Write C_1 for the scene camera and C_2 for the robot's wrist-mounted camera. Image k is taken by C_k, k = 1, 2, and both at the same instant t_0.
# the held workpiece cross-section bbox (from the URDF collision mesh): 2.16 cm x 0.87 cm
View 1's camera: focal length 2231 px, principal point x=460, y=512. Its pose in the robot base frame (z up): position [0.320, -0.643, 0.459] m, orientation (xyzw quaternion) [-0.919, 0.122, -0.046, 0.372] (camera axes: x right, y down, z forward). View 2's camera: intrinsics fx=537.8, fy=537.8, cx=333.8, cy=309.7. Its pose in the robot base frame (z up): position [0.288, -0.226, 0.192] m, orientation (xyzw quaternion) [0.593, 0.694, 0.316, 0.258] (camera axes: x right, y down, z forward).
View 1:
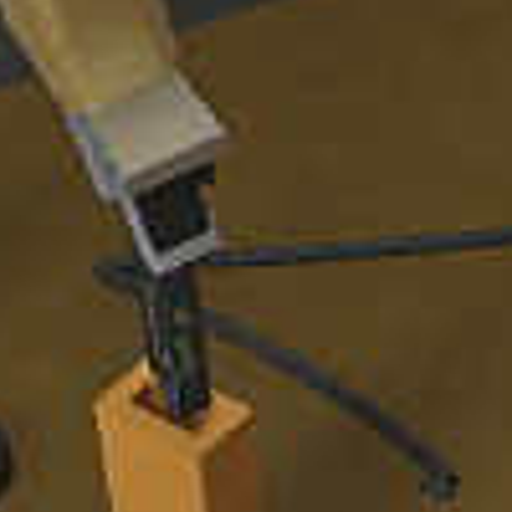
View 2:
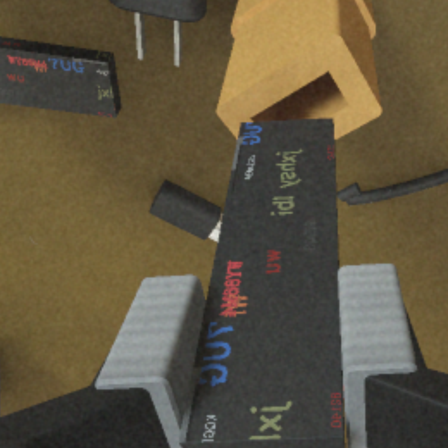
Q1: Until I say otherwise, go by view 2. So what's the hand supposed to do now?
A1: Turn the held workpiece 27.8° counterclockwise, as seen from its tail end. Shift the held workpiece 2.0 mm right and 2.4 mm to the near side. Then slide it straight in.
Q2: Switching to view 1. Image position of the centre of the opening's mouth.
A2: x=172, y=406
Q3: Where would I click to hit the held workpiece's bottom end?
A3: x=180, y=387
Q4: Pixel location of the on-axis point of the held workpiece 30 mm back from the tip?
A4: x=168, y=296
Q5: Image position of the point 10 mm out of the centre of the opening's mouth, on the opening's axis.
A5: x=168, y=378
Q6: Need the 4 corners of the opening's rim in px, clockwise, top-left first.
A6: x=126, y=400, x=151, y=379, x=218, y=413, x=194, y=435
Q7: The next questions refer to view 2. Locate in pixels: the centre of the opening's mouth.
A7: x=299, y=111
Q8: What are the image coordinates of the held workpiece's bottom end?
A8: x=289, y=136
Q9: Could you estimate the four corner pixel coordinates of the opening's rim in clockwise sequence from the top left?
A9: x=250, y=118, x=328, y=70, x=349, y=105, x=273, y=148
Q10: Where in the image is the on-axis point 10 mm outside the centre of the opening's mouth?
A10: x=298, y=133
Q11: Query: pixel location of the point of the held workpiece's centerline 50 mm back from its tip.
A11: x=277, y=287
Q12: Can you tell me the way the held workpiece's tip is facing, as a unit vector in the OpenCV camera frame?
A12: [-0.02, -0.74, 0.67]
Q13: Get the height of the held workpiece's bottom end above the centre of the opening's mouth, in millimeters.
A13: 7.9 mm
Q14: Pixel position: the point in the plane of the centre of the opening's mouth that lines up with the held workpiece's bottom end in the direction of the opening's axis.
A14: x=290, y=119
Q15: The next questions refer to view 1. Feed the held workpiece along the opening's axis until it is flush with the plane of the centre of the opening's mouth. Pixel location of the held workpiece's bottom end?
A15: x=183, y=410
